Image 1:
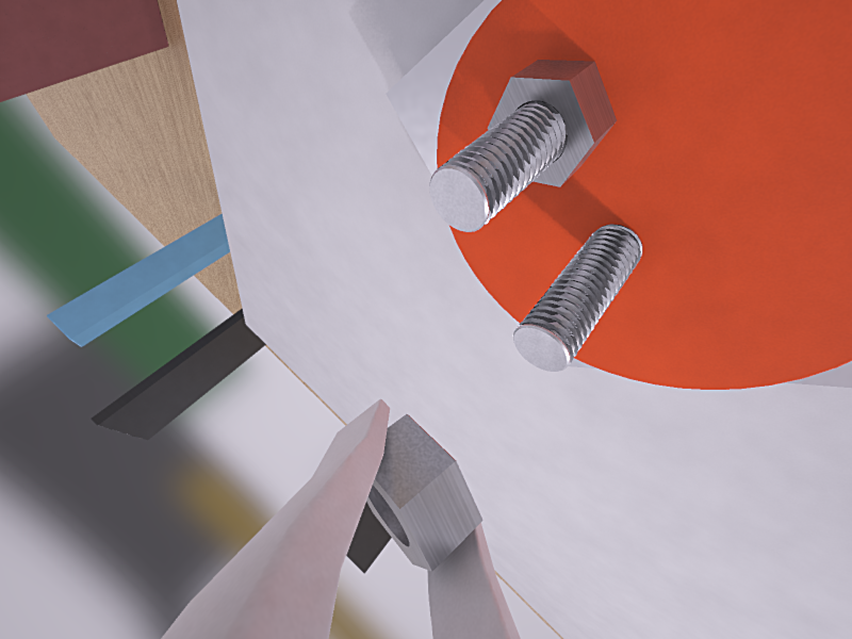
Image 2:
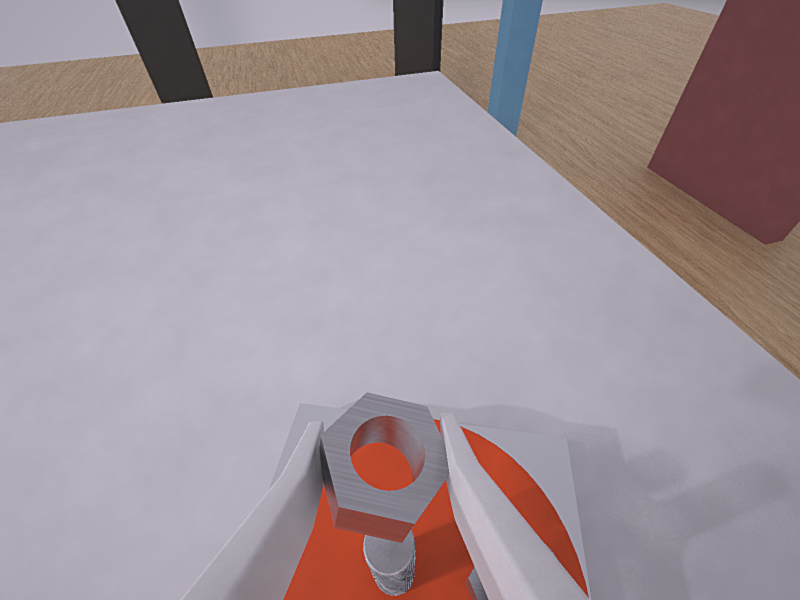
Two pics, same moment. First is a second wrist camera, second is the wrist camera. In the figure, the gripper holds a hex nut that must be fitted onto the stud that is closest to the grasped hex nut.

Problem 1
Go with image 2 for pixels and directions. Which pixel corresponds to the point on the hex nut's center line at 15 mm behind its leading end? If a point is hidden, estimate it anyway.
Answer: (386, 453)
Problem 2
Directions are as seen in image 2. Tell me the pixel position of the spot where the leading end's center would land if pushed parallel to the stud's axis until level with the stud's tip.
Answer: (386, 518)
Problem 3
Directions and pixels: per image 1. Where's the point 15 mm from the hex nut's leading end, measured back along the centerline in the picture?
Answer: (390, 505)
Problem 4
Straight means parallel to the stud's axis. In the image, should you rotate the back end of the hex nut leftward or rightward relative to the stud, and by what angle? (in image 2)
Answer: Leftward, 11.8°
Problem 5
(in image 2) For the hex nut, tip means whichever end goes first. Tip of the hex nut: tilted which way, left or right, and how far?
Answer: 11.8° to the left
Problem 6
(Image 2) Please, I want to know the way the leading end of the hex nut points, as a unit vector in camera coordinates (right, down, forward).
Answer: [-0.18, 0.71, 0.68]
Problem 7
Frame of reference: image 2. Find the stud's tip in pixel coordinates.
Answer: (388, 543)
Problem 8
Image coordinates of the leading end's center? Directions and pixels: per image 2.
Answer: (379, 475)
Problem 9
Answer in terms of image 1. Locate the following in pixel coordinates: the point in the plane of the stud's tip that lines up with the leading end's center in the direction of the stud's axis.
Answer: (521, 354)
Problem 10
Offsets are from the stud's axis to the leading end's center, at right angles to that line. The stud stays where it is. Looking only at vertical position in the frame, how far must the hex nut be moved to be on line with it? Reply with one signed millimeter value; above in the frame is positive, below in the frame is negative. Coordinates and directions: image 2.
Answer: -8.5 mm
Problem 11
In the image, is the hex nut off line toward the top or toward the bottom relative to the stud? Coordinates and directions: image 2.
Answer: Toward the top
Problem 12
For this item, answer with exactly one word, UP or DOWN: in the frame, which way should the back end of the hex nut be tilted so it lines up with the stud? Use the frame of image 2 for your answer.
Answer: DOWN
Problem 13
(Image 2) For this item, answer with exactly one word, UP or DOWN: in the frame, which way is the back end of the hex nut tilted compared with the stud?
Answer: UP
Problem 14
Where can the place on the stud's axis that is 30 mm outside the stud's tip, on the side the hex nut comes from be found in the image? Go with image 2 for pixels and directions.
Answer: (384, 522)
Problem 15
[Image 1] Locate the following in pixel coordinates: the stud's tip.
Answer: (539, 350)
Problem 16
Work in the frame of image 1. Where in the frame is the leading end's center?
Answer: (433, 469)
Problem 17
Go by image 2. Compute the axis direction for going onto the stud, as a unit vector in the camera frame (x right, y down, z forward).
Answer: [0.02, 0.69, 0.73]
